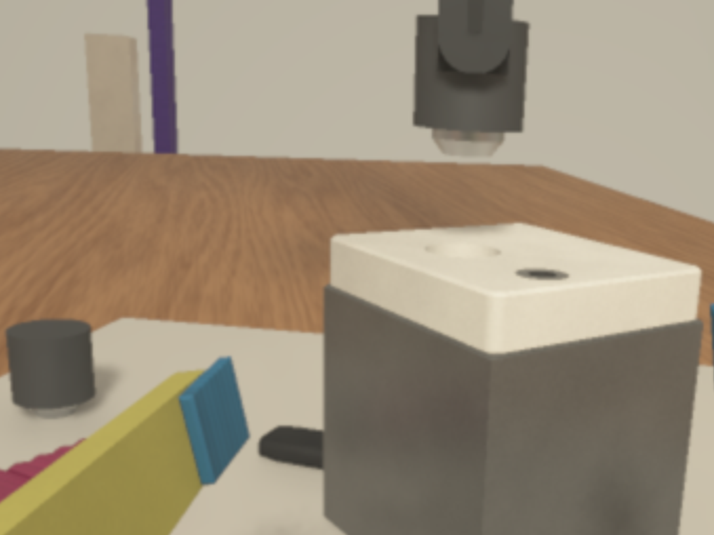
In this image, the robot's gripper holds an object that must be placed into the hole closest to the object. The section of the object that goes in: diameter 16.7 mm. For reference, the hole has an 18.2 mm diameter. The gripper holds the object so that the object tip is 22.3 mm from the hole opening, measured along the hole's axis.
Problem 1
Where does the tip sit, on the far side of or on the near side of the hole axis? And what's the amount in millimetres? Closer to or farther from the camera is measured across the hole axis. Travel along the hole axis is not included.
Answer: Unclear from this view: probably between 9.0 mm to the near side and 3.0 mm to the far side. A closer look or another angle would help.
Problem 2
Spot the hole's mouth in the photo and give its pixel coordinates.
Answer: (462, 250)
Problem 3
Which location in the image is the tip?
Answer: (467, 154)
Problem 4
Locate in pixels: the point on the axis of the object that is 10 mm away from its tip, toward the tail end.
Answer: (469, 110)
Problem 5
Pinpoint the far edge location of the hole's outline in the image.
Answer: (463, 243)
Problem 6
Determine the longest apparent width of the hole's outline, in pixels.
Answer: 77 px
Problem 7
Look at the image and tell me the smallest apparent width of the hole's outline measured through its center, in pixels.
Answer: 14 px
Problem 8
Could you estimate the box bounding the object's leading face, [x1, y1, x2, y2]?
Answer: [442, 152, 491, 157]
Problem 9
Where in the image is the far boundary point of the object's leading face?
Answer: (467, 152)
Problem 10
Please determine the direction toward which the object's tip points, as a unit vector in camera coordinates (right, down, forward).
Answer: [-0.06, 0.96, 0.27]
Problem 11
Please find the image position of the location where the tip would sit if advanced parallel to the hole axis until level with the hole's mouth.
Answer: (462, 250)
